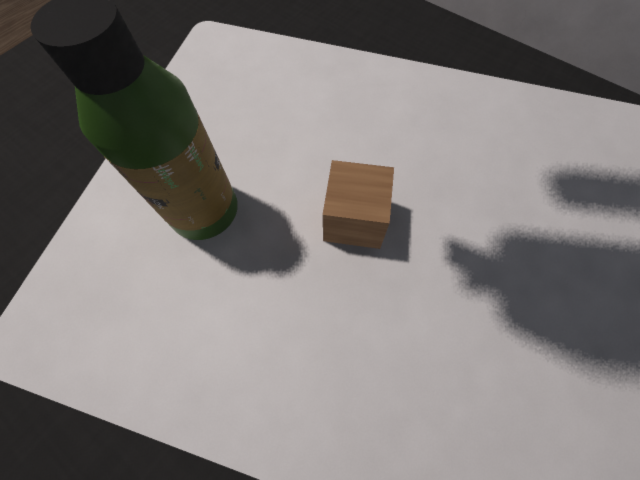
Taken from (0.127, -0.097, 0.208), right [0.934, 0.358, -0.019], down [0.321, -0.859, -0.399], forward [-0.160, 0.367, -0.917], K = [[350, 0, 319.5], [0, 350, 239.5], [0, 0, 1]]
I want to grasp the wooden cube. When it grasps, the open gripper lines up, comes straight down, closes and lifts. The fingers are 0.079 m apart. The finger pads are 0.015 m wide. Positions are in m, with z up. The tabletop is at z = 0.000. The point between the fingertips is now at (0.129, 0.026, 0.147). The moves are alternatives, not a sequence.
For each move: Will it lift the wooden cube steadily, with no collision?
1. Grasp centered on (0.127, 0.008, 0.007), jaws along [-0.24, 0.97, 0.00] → Yes
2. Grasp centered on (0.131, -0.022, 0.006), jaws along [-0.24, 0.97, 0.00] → No
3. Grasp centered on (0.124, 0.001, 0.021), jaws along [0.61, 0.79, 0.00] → No
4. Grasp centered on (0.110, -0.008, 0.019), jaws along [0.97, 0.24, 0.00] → Yes
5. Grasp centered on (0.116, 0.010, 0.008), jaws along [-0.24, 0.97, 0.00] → Yes
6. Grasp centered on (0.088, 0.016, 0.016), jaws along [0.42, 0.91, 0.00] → No
